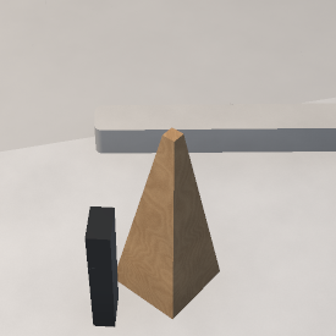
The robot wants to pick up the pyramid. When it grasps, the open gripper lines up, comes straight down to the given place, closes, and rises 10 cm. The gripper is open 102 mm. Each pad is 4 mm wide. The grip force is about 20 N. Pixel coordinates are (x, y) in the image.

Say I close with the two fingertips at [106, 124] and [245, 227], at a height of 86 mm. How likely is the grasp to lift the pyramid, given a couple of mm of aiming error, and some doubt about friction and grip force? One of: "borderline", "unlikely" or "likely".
likely
